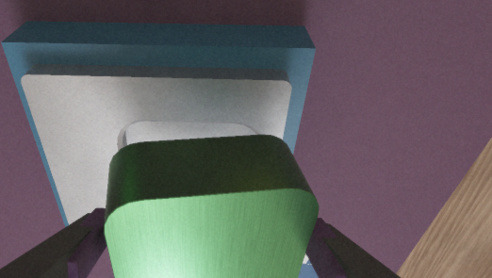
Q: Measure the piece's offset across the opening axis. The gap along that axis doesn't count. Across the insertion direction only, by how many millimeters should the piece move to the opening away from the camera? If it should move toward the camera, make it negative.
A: +19 mm
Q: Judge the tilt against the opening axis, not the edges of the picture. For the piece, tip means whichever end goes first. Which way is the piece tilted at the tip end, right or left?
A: Left
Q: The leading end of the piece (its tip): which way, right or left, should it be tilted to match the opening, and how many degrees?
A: Right, 10°
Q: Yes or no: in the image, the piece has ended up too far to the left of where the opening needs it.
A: No
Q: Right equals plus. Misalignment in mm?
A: 5 mm
